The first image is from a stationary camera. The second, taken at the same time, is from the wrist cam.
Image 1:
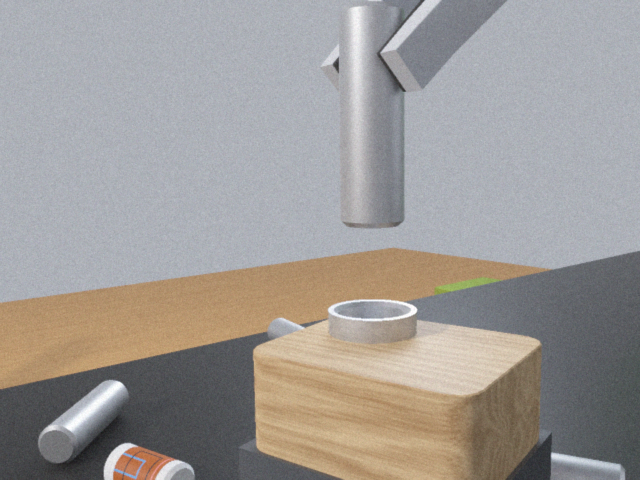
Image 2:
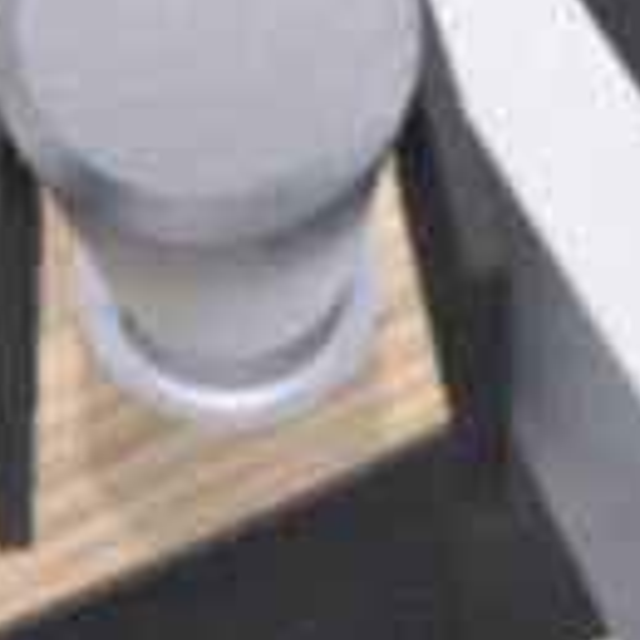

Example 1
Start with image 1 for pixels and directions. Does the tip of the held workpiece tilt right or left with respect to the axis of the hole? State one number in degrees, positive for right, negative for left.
-0.2
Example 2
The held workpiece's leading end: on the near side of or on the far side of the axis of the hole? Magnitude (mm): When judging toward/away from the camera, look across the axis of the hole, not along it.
0.5 mm to the far side
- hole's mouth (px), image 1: [372, 309]
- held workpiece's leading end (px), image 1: [372, 225]
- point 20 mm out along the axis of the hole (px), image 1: [371, 256]
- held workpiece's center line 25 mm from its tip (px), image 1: [372, 156]
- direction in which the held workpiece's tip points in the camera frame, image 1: [0.02, 0.99, 0.13]
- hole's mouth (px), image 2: [228, 272]
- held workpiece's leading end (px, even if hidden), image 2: [226, 233]
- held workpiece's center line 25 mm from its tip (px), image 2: [220, 186]
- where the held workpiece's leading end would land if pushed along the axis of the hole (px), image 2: [231, 276]
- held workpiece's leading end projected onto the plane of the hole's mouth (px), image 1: [373, 309]
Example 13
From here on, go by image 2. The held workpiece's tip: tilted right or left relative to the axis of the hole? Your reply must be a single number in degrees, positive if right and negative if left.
0.2
